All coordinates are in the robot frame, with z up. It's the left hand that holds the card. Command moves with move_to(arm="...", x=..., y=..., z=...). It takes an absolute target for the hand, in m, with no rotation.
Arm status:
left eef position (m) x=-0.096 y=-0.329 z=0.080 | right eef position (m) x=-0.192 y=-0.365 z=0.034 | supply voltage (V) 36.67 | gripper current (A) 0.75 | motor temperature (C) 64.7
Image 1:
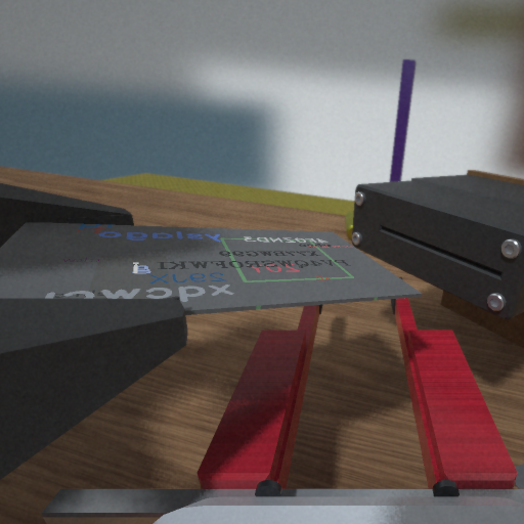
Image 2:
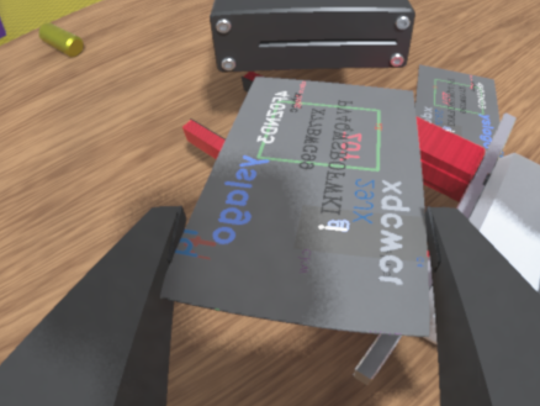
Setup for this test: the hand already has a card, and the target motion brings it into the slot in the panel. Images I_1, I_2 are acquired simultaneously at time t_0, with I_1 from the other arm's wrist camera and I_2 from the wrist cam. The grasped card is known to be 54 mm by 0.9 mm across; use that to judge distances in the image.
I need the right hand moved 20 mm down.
move_to(arm="right", x=-0.192, y=-0.365, z=0.014)
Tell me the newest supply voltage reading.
36.67 V
